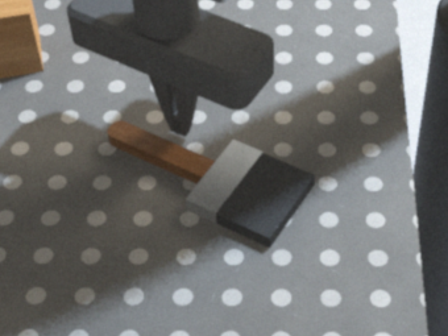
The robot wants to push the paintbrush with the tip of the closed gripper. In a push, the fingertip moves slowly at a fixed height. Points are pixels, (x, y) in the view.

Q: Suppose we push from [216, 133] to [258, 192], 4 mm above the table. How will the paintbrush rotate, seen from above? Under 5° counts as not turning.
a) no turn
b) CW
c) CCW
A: b
